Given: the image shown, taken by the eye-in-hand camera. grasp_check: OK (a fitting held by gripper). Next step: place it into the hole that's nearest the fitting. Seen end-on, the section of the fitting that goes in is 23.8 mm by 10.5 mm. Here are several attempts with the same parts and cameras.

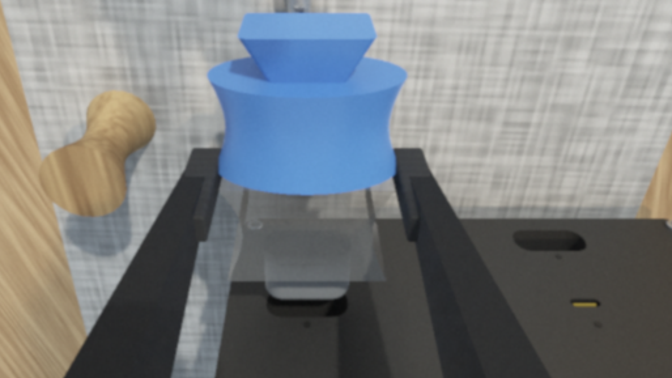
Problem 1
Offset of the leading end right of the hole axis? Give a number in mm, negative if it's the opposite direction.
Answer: 0.0

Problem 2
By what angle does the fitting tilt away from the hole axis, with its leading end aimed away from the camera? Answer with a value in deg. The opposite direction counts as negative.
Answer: 0

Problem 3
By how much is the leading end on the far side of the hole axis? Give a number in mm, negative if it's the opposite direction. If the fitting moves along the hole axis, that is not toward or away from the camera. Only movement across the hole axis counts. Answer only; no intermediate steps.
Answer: 0.0

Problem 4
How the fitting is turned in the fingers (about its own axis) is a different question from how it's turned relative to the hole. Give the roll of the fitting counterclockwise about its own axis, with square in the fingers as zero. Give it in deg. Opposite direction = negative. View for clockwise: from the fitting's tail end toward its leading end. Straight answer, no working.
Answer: 0

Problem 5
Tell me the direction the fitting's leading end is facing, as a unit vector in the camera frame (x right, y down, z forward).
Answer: [0.00, 0.86, 0.51]

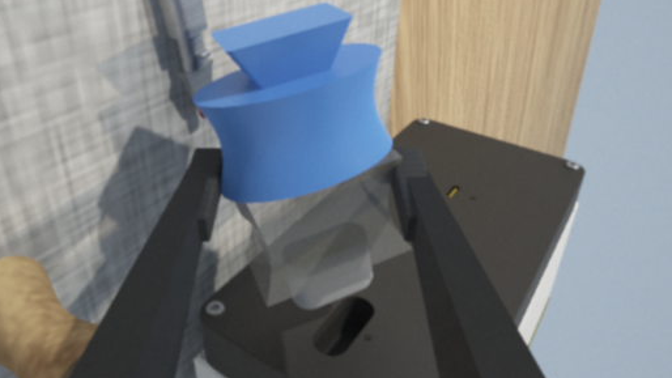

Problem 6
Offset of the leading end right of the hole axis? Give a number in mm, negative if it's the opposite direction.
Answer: -3.7

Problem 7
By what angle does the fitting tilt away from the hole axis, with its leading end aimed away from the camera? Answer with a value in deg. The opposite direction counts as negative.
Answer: -1

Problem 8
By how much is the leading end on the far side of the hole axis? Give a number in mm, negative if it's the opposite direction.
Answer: 2.1

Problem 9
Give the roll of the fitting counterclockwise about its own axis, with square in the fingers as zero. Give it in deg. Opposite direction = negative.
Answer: 20

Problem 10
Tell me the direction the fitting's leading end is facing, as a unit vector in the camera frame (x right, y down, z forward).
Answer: [0.17, 0.87, 0.47]

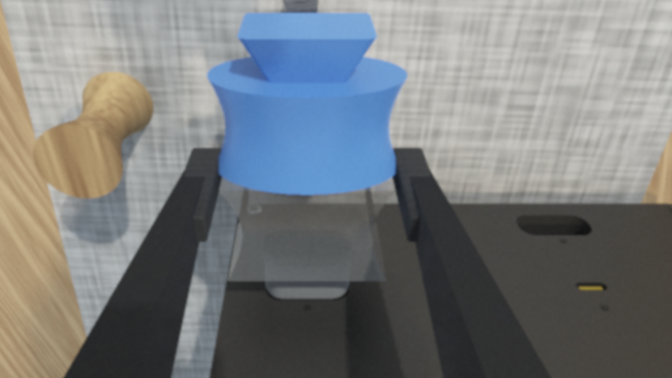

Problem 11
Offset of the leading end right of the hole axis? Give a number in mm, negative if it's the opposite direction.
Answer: 0.0

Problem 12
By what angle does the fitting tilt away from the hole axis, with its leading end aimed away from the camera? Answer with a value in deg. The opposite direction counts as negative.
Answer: 0

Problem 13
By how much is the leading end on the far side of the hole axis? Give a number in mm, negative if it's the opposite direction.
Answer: 0.0

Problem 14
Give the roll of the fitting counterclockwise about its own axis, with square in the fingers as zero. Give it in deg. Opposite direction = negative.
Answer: 0

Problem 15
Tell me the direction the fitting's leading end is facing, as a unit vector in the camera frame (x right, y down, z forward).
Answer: [0.00, 0.86, 0.51]

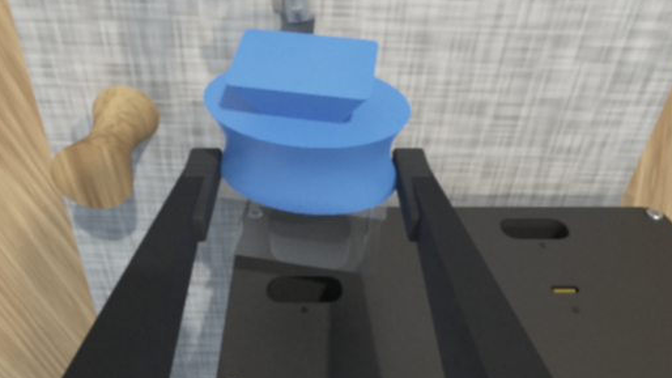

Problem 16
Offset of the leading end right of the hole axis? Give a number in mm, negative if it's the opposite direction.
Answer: 1.7

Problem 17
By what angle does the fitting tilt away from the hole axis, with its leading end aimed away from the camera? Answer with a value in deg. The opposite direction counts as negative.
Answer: 16

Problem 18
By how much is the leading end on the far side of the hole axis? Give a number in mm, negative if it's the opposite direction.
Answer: 4.5

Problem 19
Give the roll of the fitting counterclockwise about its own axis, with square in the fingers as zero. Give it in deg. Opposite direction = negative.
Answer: -10

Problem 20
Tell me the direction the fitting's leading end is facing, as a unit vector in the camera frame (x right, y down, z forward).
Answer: [0.02, 0.65, 0.76]
